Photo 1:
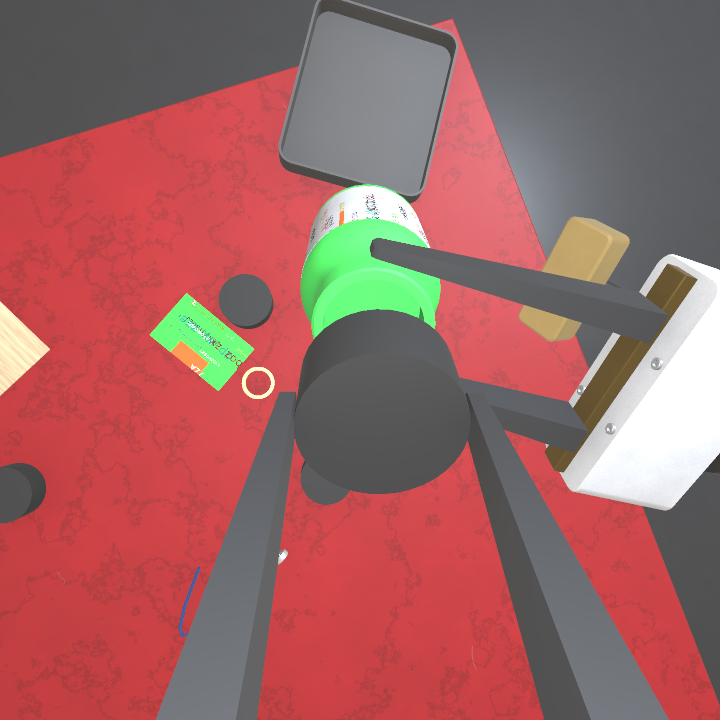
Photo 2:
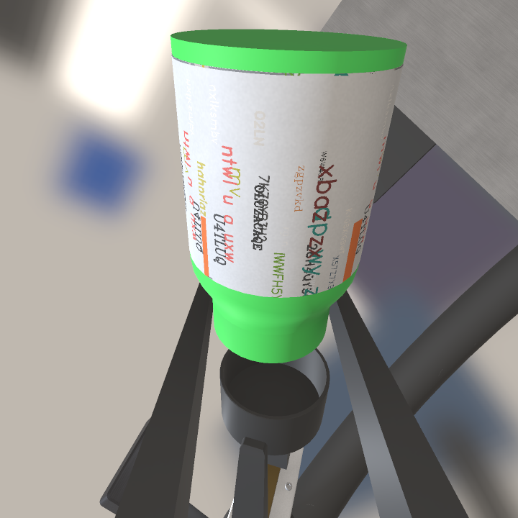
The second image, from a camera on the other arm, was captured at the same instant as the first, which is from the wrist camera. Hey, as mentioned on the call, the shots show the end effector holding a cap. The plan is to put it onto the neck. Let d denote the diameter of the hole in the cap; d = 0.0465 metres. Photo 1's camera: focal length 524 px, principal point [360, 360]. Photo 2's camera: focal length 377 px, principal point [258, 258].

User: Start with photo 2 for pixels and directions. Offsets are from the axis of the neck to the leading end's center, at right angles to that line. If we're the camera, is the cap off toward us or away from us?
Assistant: toward us
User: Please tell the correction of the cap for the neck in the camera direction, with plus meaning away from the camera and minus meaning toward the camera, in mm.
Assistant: +1.1 mm
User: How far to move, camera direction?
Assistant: 1.1 mm away from the camera.
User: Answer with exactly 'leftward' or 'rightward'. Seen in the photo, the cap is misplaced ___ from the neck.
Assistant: rightward
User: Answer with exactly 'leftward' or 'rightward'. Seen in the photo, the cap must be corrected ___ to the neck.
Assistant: leftward
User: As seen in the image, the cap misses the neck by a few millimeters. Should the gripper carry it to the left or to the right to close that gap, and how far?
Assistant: To the left, 3.6 mm
